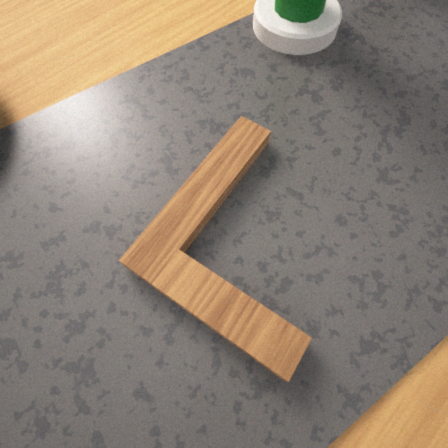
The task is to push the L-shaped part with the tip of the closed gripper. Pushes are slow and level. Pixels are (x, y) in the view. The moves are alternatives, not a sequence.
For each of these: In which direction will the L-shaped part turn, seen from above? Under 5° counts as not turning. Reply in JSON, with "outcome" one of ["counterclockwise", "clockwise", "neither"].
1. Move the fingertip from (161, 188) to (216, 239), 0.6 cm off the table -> {"outcome": "neither"}
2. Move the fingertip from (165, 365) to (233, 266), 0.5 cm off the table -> {"outcome": "counterclockwise"}
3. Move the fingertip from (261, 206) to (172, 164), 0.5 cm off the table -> {"outcome": "counterclockwise"}
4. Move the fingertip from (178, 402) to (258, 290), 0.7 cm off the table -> {"outcome": "counterclockwise"}
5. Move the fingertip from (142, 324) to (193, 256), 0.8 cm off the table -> {"outcome": "neither"}
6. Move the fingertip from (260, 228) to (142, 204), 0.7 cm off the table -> {"outcome": "counterclockwise"}
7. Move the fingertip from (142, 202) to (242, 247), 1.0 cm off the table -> {"outcome": "neither"}
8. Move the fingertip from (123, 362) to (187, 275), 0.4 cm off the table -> {"outcome": "neither"}
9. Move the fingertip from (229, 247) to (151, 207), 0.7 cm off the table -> {"outcome": "neither"}
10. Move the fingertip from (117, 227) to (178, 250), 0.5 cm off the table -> {"outcome": "counterclockwise"}
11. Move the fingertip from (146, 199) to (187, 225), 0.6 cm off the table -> {"outcome": "neither"}
